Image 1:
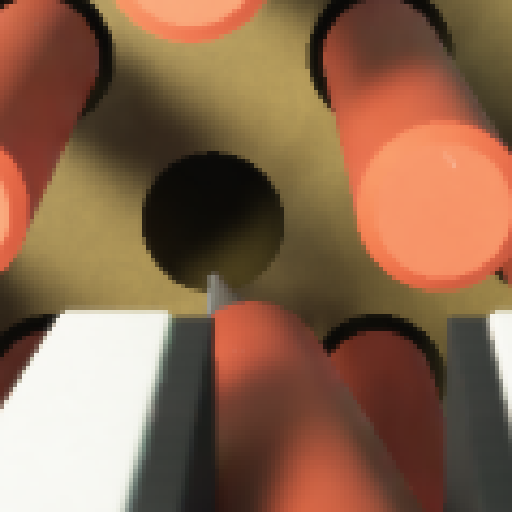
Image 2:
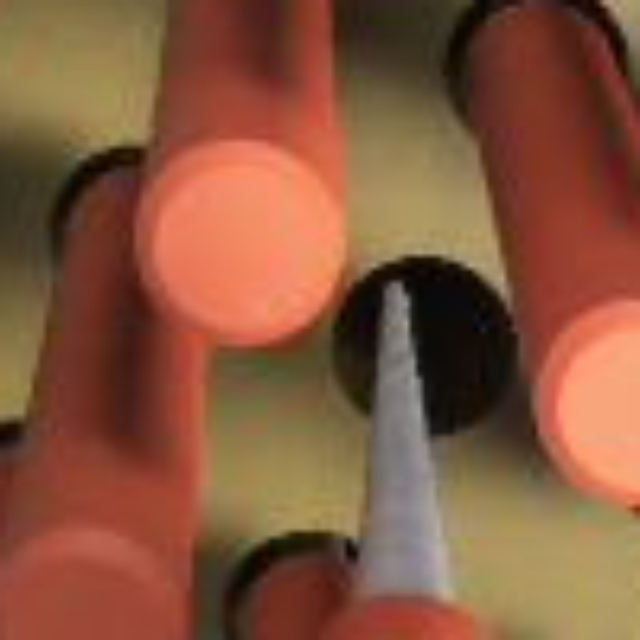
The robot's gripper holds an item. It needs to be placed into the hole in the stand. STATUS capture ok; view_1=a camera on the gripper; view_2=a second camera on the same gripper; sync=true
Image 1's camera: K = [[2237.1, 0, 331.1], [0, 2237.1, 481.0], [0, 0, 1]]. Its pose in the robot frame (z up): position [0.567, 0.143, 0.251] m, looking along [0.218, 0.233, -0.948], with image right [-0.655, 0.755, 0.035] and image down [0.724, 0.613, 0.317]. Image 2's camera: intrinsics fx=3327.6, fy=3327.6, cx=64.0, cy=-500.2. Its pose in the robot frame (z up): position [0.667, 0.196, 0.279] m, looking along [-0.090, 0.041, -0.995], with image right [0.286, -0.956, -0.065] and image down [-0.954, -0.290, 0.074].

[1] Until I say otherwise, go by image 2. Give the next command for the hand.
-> Swing the item's tail end 2° right and 7° towards the camera, pivoting on its tip. Shift the item 4.5 mm away from the camera. Then slide it straight in.
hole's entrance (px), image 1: x=213, y=222
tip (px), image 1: x=214, y=280
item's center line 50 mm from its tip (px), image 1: x=255, y=383
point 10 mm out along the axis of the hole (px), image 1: x=211, y=248
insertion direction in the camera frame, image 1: [-0.03, -0.32, 0.95]
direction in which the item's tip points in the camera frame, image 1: [-0.10, -0.22, 0.97]
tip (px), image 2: x=394, y=291
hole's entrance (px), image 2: x=424, y=346
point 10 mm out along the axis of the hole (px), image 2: x=430, y=398
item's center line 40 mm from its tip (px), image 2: x=402, y=604
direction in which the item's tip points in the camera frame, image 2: [0.09, -0.19, 0.98]
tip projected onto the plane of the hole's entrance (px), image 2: x=393, y=283
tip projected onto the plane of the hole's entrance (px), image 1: x=215, y=276
